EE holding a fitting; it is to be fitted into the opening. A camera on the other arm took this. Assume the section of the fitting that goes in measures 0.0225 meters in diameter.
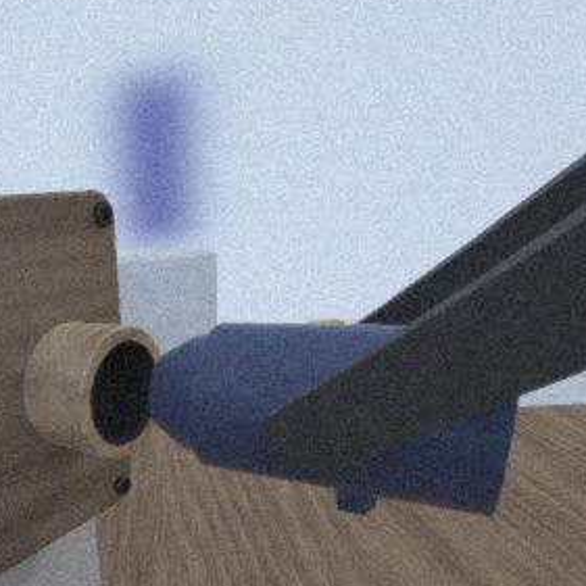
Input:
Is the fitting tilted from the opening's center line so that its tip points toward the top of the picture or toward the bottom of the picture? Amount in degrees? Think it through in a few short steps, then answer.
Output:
Tip at (166, 390)
50 mm back along its center line: (482, 421)
If it were straight, that would be at (475, 438)
The difference has a component of 19.9 px toward the top of the picture
At about 7.19 px/mm, that's 19.9 / 7.19 = 2.8 mm
Its tail end leans asin(2.8 / 50) = 3° that way, so its tip points toward the bottom of the picture
Answer: down, 3 degrees

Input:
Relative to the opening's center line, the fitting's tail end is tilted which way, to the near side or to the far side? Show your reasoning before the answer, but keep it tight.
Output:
If it were straight, the fitting would be seen about 56° from end-on
It's seen about 65° from end-on
Its tail end leans 65 - 56 = 9° to the far side, so its tip points to the near side
Answer: far side

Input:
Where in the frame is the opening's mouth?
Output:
(126, 394)

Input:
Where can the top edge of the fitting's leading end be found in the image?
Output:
(171, 352)

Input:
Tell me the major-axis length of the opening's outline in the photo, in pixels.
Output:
107 px

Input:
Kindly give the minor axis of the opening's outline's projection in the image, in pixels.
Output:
66 px

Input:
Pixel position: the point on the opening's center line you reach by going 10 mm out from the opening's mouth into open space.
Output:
(165, 400)

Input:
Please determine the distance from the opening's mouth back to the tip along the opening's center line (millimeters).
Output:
9.7 mm

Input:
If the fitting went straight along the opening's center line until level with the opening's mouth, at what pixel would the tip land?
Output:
(127, 383)
